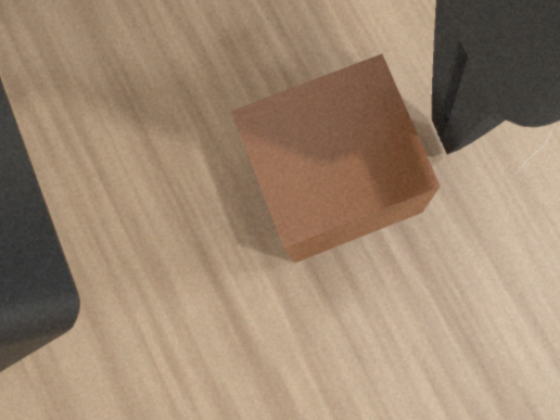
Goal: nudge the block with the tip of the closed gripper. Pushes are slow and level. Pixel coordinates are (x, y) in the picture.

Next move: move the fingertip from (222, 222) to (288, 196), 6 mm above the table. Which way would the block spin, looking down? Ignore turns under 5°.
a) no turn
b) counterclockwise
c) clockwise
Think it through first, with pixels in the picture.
In the picture, it goes mostly right.
The center of mass is at (335, 166). Projected to the push's height, it's at (336, 176).
The push's line passes through the center of mass.
Pushing right, through the center of mass, slides it with almost no turn.
Answer: a
